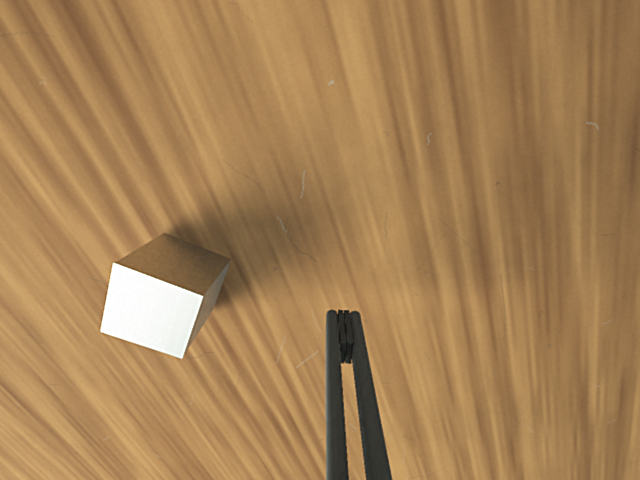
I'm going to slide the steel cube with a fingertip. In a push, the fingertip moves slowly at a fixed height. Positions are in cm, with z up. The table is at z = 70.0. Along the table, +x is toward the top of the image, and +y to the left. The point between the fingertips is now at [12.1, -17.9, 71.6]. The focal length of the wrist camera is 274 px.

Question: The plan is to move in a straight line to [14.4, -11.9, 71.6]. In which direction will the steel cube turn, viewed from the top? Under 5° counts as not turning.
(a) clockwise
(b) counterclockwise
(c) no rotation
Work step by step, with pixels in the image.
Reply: The push goes from [342, 319] to [179, 265].
In the image, it goes mostly left.
The center of mass is at [172, 291].
The push's line passes above the center of mass.
Pushing left, above the center of mass, turns it counterclockwise.
Answer: b

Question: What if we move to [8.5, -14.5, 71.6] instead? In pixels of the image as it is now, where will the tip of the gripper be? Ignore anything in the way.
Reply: [264, 387]
